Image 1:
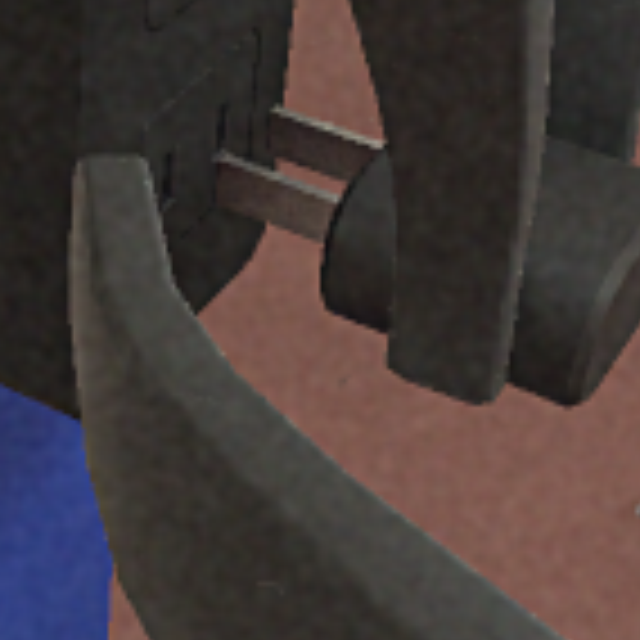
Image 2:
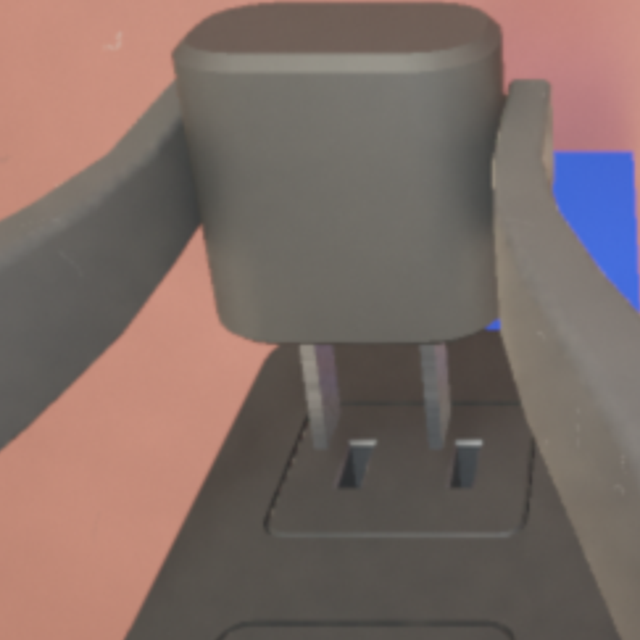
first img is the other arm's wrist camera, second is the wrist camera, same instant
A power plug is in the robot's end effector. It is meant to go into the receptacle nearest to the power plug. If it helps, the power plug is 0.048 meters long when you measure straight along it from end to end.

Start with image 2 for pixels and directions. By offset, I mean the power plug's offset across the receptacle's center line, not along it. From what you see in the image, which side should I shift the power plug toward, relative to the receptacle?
The right

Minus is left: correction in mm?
2.5 mm
